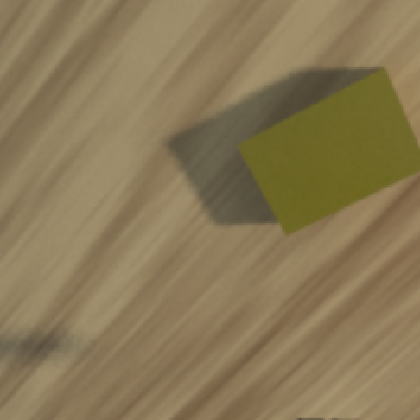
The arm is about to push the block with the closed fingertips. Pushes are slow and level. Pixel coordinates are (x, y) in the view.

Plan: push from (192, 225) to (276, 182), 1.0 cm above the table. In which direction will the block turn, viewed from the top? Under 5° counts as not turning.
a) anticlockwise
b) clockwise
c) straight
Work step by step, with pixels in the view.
In the view, it goes mostly right.
The center of mass is at (334, 152).
The push's line passes through the center of mass.
Pushing right, through the center of mass, slides it with almost no turn.
Answer: c
